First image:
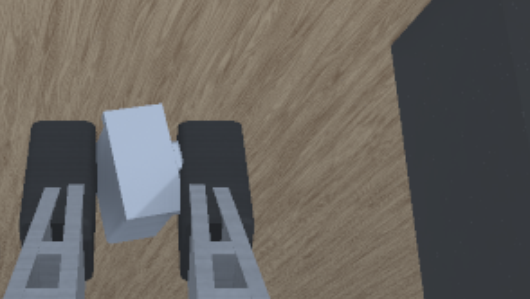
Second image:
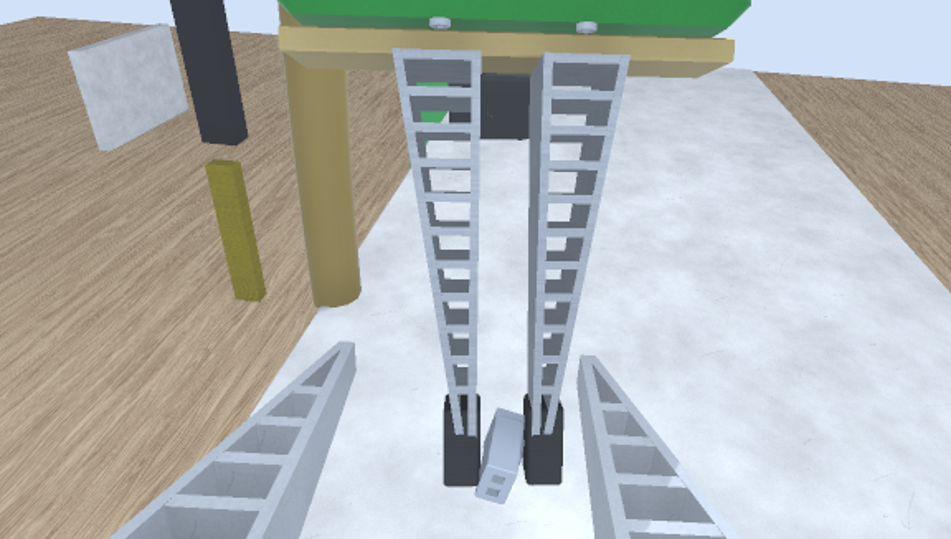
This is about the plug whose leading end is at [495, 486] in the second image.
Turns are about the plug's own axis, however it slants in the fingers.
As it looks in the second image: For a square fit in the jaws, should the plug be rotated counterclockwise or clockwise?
counterclockwise
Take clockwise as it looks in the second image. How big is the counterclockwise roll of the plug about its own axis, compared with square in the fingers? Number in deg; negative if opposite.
-12
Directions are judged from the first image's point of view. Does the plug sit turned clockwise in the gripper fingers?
no
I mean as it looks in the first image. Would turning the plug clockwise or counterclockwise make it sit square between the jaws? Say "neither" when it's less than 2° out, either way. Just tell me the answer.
clockwise
